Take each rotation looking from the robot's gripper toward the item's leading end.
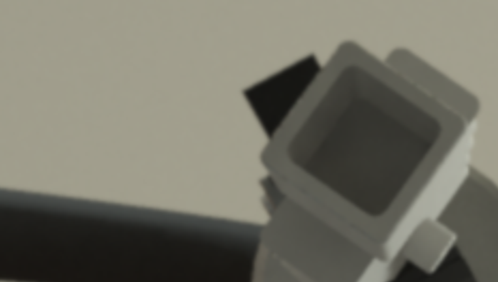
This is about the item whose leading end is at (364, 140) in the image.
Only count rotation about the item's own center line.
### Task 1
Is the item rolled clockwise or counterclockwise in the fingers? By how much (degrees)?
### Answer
clockwise, 26 degrees

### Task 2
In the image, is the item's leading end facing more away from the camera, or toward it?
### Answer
toward
